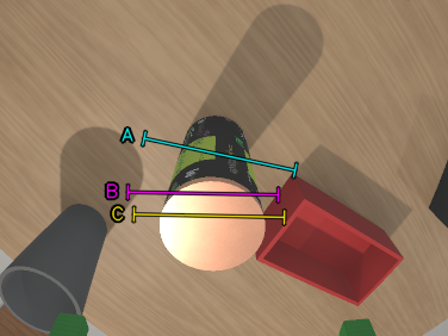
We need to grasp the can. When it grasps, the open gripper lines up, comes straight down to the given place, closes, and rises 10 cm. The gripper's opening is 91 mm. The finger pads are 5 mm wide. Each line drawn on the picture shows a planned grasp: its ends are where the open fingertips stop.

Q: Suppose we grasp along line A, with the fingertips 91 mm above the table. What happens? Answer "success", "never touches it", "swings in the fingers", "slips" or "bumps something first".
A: slips
